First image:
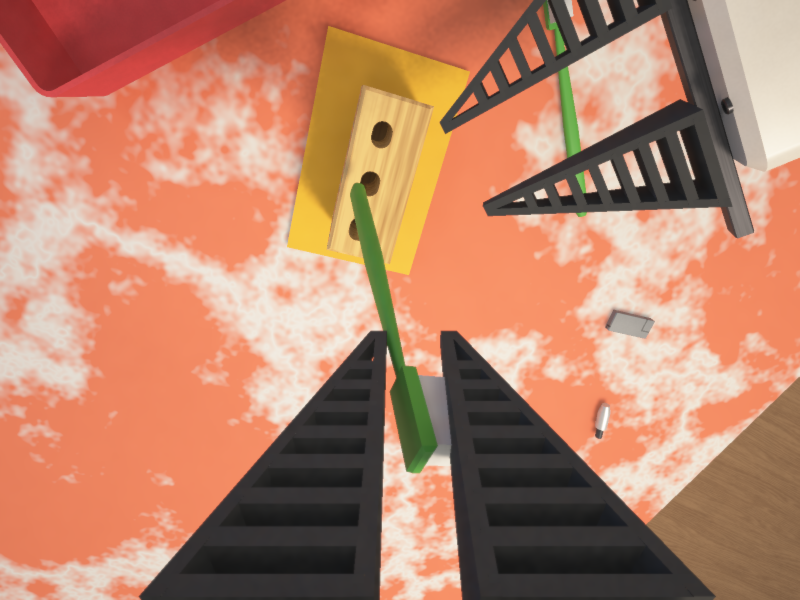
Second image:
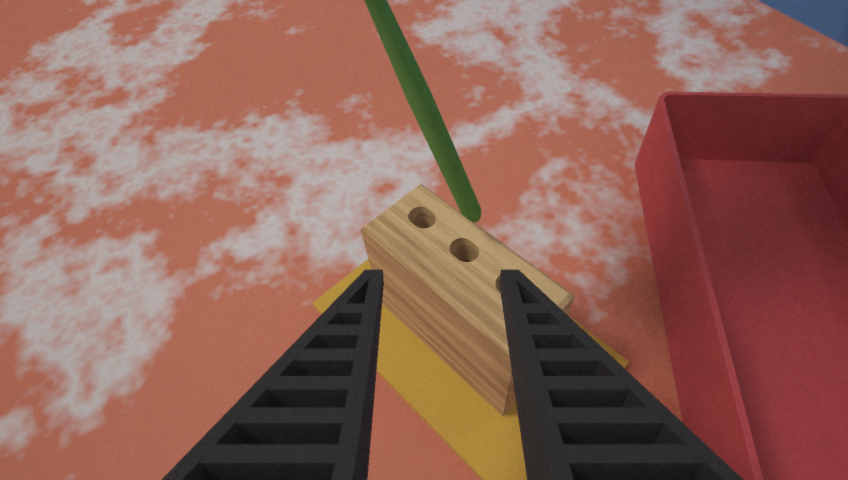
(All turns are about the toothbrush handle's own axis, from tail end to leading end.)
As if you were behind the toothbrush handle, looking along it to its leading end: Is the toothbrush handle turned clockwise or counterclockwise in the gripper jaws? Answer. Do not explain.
Clockwise
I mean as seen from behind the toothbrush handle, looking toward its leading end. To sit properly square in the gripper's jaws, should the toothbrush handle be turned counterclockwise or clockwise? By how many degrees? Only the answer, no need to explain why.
Counterclockwise, 19°
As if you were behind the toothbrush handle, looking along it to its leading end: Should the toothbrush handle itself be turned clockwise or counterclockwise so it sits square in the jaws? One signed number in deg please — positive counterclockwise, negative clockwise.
19
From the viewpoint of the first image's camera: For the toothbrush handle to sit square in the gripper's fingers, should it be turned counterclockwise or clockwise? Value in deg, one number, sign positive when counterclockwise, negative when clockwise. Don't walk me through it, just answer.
19
